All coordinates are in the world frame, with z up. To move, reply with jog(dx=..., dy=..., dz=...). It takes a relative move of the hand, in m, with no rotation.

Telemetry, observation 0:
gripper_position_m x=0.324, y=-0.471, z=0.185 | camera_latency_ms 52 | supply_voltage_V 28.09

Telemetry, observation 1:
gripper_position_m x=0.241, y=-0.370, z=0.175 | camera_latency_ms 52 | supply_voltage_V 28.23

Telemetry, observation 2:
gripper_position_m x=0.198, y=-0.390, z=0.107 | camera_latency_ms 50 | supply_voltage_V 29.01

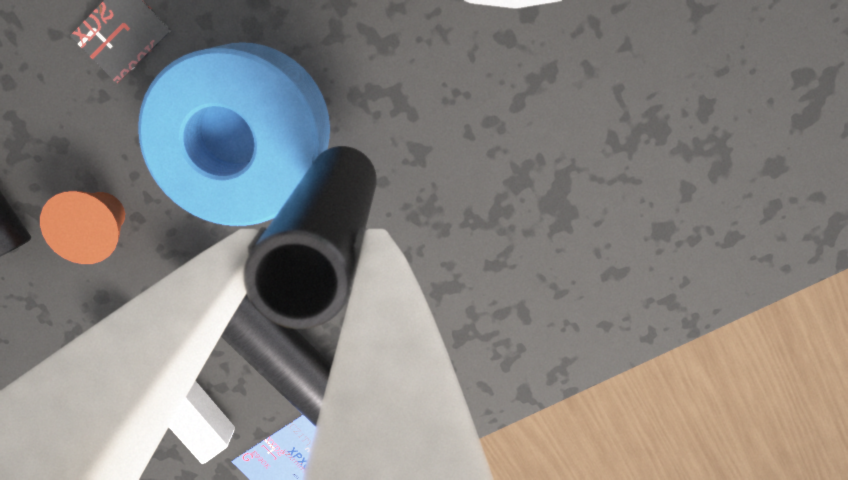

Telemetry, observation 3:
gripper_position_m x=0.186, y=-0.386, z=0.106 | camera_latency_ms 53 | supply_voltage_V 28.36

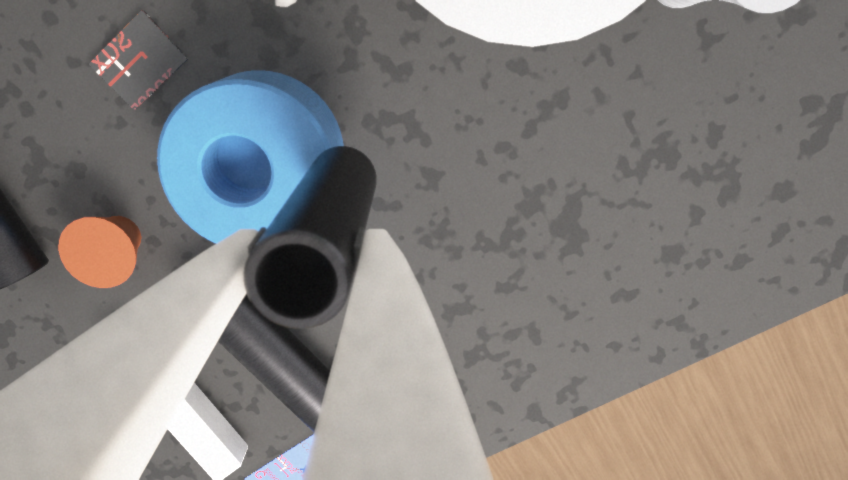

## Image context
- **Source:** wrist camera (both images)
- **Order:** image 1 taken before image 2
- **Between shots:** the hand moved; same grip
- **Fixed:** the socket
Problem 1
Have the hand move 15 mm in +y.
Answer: jog(dx=0.000, dy=0.015, dz=0.000)
